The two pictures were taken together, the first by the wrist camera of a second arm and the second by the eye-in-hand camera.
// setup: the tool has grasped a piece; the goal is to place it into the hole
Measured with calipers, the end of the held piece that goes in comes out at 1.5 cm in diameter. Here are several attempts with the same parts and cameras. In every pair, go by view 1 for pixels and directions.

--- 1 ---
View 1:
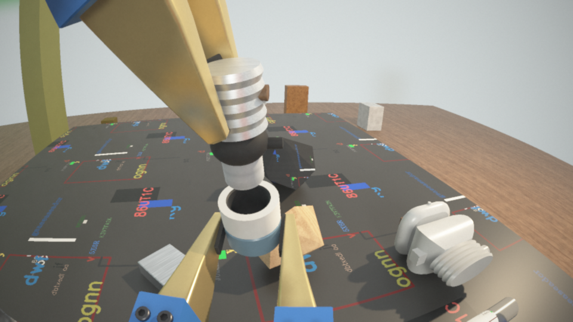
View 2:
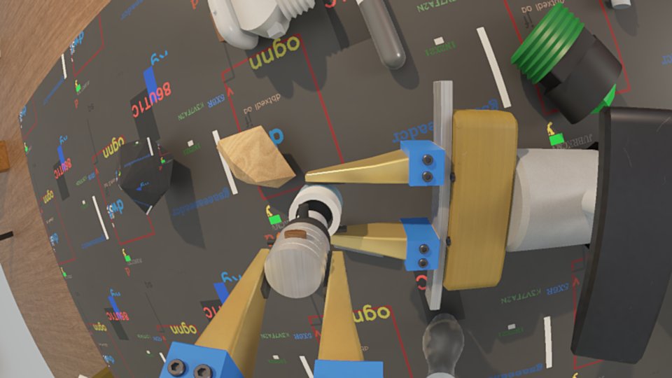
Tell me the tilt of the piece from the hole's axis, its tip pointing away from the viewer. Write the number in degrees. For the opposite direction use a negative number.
0.0
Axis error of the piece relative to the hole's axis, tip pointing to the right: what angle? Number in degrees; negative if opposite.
0.0
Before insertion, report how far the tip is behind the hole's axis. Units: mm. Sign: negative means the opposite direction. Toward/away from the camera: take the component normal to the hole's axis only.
0.0

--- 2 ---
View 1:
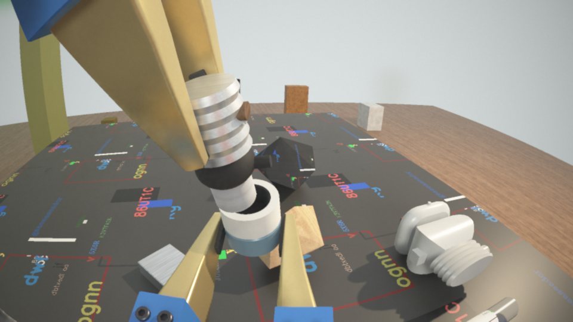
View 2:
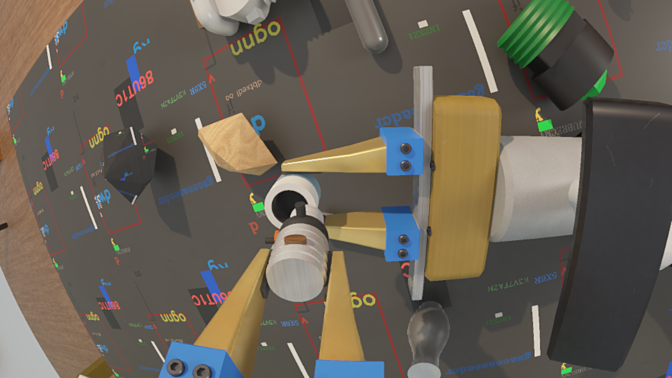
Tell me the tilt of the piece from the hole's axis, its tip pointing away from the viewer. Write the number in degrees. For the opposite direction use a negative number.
0.1
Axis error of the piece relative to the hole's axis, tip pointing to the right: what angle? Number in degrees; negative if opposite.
5.3
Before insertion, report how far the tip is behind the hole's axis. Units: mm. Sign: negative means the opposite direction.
-8.3

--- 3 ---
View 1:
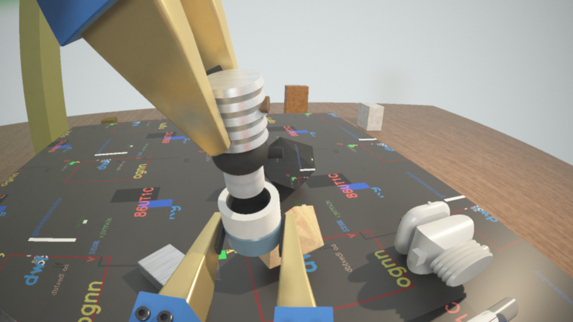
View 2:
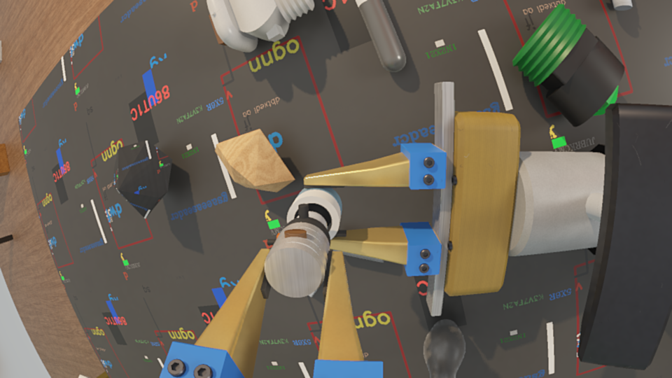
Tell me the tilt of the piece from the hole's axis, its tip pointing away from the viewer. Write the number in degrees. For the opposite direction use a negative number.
0.3
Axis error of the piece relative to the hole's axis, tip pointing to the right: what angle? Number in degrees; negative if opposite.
0.1

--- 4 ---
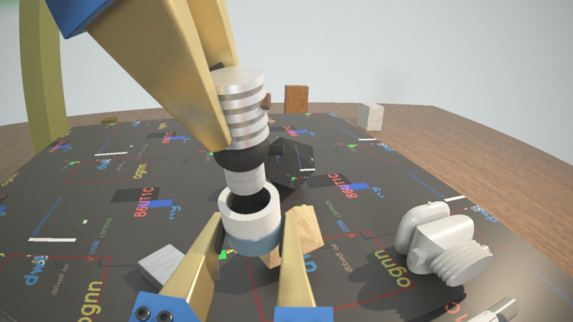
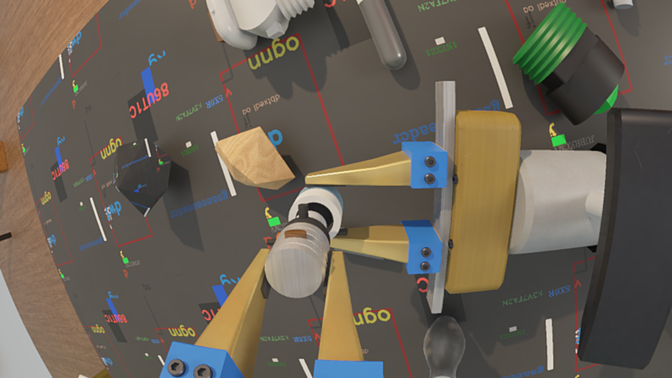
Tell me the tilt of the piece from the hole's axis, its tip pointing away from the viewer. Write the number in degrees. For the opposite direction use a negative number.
0.4
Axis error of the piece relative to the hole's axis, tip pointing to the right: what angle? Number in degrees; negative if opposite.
-0.1
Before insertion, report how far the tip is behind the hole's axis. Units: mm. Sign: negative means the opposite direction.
0.9
